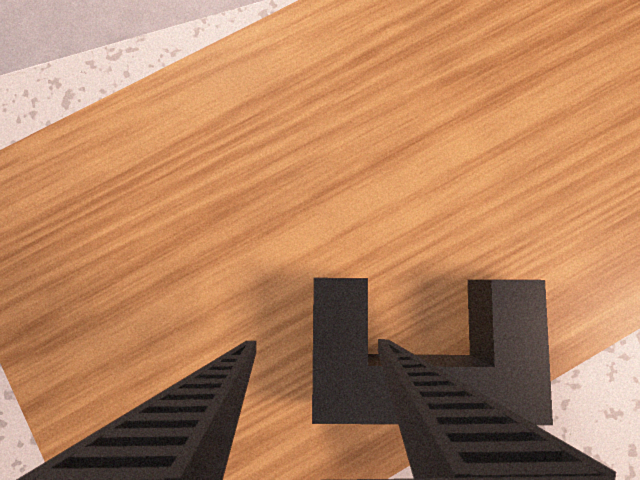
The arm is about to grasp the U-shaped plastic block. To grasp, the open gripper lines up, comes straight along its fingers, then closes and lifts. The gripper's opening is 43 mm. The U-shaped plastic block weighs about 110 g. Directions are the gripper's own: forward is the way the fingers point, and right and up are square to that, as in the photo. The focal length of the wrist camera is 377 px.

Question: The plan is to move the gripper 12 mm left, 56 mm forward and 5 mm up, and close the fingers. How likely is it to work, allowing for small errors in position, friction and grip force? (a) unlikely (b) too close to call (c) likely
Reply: a

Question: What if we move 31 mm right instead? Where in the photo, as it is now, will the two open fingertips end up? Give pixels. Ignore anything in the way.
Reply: [344, 345] and [464, 344]

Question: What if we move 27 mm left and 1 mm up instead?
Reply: [178, 344] and [300, 342]

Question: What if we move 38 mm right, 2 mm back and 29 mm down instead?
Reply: [363, 424] and [482, 423]

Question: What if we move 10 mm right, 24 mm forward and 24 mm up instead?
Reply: [289, 264] and [394, 263]

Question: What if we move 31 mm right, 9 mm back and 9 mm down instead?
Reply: [344, 381] and [472, 379]

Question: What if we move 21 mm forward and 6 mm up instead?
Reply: [264, 310] and [369, 309]
